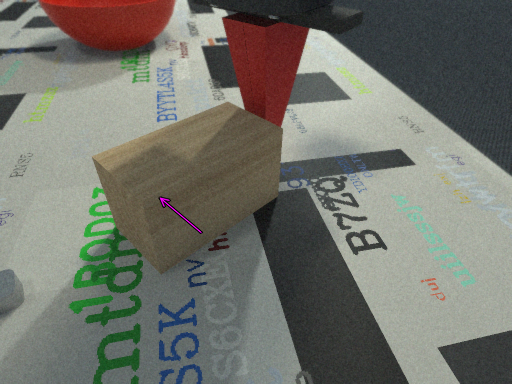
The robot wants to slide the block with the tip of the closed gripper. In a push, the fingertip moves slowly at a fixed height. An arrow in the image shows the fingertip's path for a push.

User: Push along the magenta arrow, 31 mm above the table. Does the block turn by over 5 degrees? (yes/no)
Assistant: yes
